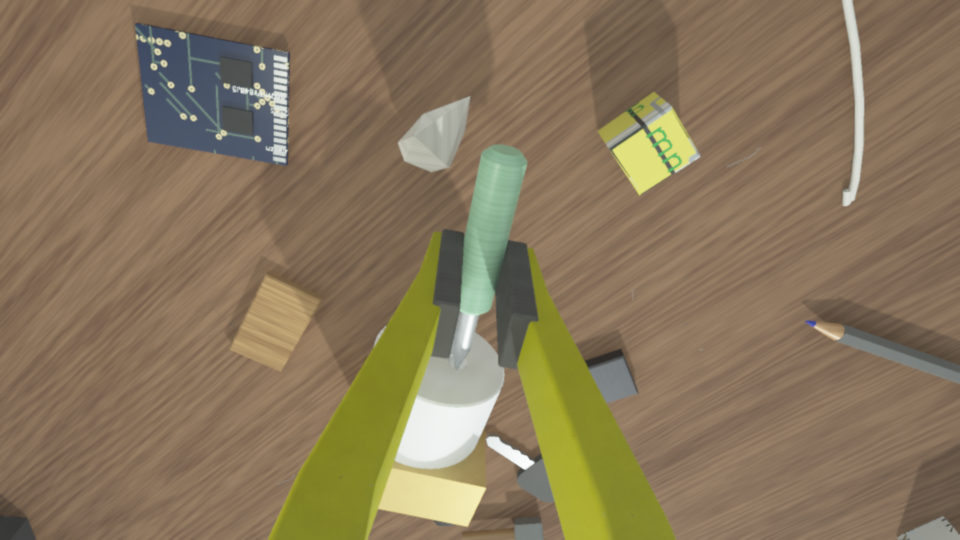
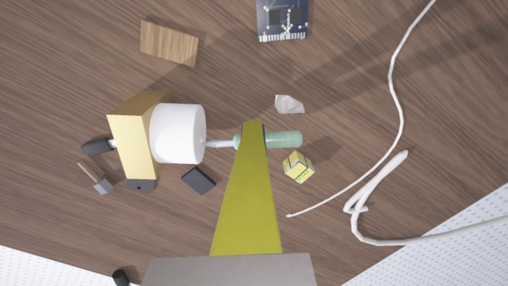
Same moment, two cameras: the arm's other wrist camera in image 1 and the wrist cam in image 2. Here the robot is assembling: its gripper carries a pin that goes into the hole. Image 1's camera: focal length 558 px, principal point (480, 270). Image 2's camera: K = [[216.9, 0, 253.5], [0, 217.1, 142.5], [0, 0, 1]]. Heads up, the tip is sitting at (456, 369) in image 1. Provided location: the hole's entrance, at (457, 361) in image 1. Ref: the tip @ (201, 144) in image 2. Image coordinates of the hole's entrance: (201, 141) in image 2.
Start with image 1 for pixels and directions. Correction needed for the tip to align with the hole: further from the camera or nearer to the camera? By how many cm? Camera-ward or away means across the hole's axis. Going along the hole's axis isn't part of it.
Further, 0.56 cm
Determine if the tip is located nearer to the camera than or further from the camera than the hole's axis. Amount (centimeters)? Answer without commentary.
Nearer, 0.56 cm
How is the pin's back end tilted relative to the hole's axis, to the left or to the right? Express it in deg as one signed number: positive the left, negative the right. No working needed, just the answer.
6
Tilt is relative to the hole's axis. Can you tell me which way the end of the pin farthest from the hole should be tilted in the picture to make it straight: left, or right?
Right
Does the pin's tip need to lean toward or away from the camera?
It needs to lean toward the camera.
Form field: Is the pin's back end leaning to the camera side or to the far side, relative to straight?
The back end leans 2° to the camera side.
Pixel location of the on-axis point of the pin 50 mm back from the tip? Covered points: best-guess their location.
(487, 231)
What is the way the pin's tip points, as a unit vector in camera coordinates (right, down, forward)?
[-0.19, 0.85, 0.50]
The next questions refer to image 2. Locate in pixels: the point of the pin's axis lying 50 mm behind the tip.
(269, 140)
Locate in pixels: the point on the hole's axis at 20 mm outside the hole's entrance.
(227, 141)
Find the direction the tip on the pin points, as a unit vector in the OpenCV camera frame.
[-1.00, 0.06, 0.03]
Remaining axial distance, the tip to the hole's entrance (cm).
0.14 cm
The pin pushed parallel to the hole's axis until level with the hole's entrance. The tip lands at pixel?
(199, 144)
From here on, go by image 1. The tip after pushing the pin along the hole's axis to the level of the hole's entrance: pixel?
(455, 372)
